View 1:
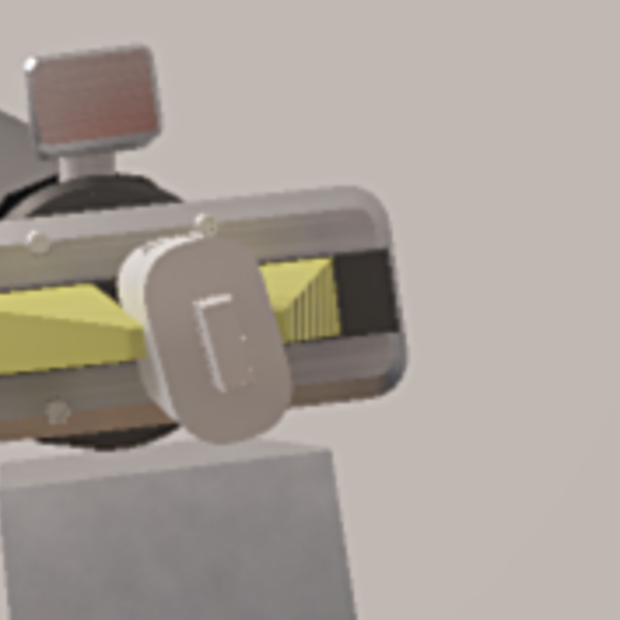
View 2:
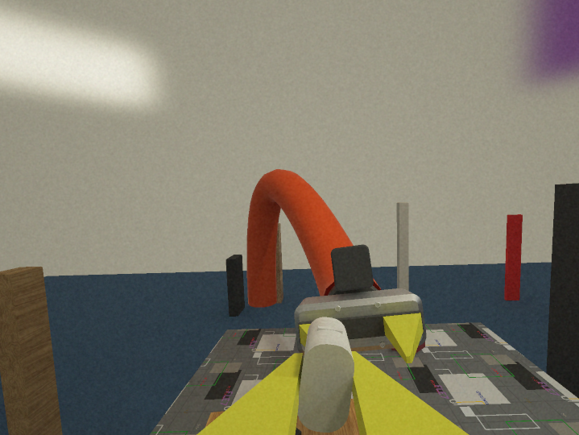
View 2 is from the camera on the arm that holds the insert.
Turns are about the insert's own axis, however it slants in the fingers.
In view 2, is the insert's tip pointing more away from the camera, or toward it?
Away
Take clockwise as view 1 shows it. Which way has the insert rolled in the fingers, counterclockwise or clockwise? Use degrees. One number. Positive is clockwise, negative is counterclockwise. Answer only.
-9.1
